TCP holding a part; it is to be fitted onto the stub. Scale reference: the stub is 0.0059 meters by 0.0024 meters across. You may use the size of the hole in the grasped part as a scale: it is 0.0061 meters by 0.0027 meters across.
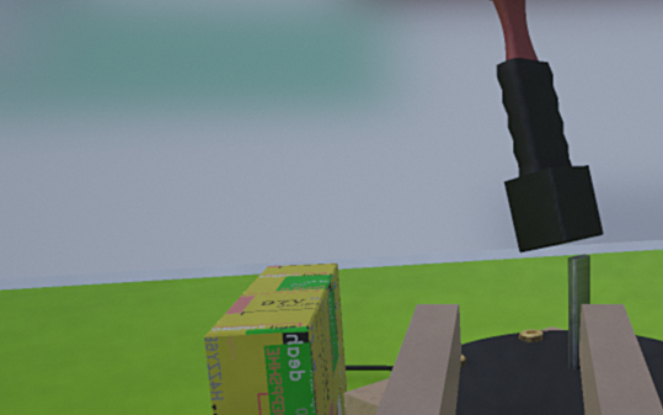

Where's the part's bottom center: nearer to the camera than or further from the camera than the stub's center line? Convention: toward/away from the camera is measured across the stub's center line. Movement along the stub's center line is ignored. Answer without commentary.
Further
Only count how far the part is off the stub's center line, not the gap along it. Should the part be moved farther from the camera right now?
No
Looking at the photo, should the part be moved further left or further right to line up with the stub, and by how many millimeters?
Further right, 3.8 mm
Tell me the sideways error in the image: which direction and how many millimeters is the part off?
Left, 3.8 mm
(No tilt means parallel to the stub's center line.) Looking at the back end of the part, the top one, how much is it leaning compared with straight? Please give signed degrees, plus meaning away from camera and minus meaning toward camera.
+10°
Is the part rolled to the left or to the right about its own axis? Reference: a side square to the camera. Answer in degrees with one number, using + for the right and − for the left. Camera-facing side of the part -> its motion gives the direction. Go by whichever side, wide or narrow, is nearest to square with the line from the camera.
-33
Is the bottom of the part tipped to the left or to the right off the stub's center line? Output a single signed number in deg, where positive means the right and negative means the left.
+12
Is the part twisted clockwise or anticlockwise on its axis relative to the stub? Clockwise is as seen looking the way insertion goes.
Anticlockwise
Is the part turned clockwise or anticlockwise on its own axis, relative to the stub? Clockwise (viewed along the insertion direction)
Anticlockwise
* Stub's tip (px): (579, 256)
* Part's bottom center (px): (562, 243)
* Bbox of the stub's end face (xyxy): [567, 254, 590, 258]
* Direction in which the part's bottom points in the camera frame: [0.22, 0.98, 0.03]
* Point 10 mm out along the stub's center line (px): (579, 212)
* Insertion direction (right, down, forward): [0.02, 0.98, 0.22]
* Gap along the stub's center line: 2.4 mm
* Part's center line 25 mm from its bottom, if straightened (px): (561, 131)
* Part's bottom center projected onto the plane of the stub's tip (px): (562, 254)
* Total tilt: 16°
